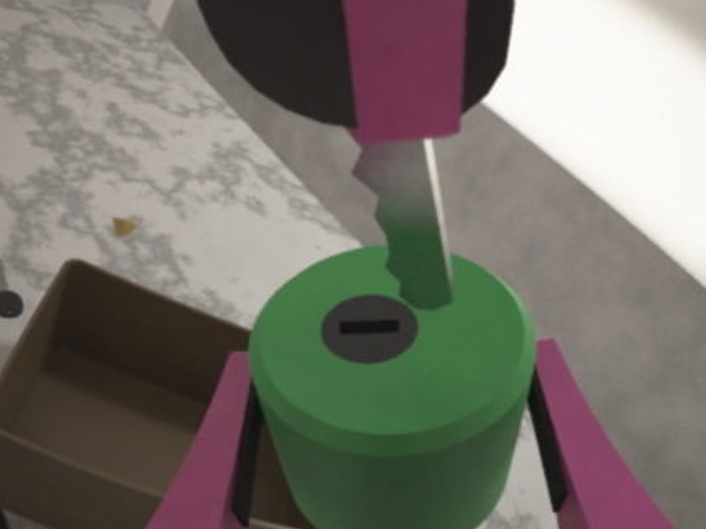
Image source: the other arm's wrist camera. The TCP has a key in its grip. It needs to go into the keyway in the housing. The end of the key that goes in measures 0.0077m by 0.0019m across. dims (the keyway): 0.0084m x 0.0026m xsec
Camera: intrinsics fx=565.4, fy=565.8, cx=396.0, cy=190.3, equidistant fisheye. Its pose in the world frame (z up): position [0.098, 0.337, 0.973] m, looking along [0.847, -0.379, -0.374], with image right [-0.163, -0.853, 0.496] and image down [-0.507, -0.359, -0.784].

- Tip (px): (425, 303)
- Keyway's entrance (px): (369, 327)
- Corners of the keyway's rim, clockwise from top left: (339, 321), (398, 319), (399, 332), (338, 334)
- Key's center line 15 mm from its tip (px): (407, 234)
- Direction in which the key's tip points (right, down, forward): [0.16, 0.64, 0.75]
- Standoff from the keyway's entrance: 8 mm
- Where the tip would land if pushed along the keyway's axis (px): (425, 348)
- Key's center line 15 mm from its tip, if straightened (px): (425, 202)
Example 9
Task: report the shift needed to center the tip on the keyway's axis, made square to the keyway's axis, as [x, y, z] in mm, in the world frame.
[5.4, 5.8, -3.6]
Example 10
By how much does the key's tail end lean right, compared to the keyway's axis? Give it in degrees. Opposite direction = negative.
-8
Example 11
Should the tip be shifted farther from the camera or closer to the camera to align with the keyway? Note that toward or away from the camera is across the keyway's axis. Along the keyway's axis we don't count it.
Farther
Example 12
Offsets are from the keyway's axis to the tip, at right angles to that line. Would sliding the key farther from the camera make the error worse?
No
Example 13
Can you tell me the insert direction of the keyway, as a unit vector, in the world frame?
[0.01, -0.53, -0.85]
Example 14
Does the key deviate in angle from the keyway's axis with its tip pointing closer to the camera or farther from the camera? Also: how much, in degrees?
18° farther
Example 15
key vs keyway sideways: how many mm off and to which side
8 mm, right
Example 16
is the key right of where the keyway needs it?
yes
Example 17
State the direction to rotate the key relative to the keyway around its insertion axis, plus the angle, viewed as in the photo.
counterclockwise, 17°
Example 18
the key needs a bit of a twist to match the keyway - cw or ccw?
ccw
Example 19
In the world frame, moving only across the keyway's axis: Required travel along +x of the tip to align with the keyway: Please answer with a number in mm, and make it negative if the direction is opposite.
5
